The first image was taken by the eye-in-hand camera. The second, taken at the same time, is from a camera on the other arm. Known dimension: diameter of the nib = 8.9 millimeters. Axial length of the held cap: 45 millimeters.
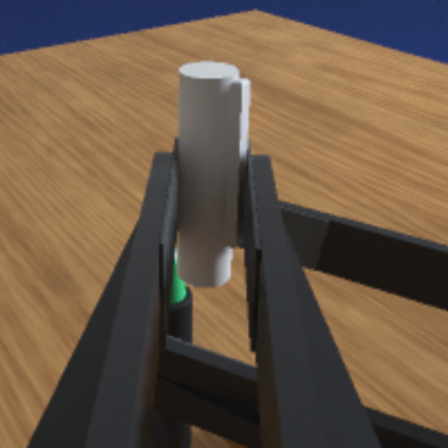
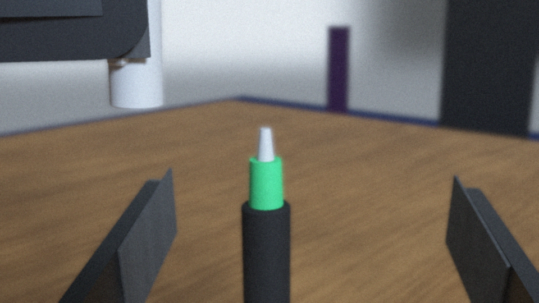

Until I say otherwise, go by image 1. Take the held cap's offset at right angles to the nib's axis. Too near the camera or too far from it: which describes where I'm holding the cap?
Too near the camera.
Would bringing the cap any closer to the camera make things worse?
Yes
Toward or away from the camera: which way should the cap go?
Away from the camera
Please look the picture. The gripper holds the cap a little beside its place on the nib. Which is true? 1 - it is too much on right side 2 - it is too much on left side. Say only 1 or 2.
1
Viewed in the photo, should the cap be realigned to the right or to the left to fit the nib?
Left
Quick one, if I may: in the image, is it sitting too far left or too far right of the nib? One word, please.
right
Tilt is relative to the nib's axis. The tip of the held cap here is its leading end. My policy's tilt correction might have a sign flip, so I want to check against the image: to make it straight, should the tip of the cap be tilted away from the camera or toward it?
The tip should be tilted away from the camera.
